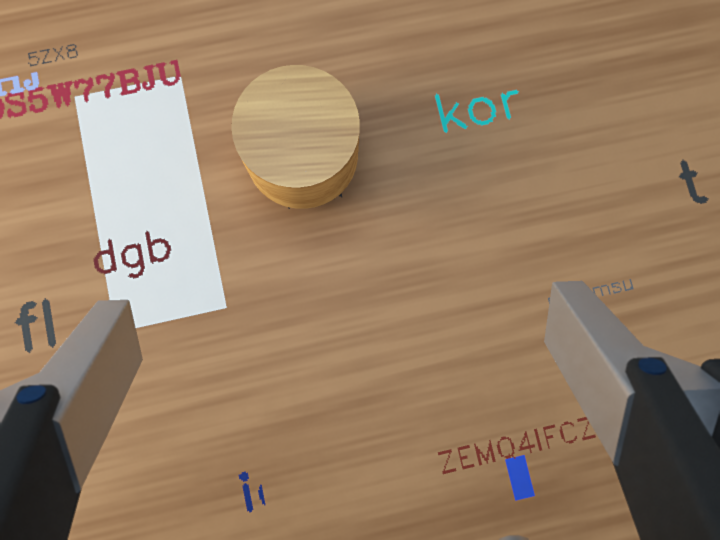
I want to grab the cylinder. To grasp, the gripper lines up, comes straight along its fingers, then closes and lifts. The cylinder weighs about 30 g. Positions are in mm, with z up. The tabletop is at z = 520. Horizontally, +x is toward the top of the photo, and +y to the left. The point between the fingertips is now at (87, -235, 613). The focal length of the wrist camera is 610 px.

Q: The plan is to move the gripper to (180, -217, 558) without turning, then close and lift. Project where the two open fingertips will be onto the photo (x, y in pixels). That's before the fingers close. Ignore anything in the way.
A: (150, 64) and (433, 55)

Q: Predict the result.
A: The fingers miss it, and close on air.
